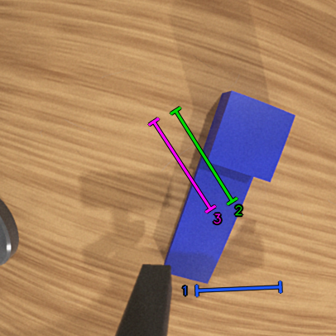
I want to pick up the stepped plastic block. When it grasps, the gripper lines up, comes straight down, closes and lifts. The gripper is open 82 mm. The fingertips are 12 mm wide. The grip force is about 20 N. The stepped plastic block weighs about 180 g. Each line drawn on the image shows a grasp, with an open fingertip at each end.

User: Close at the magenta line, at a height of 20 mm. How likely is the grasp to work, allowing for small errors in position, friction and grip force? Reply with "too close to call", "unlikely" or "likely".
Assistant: unlikely
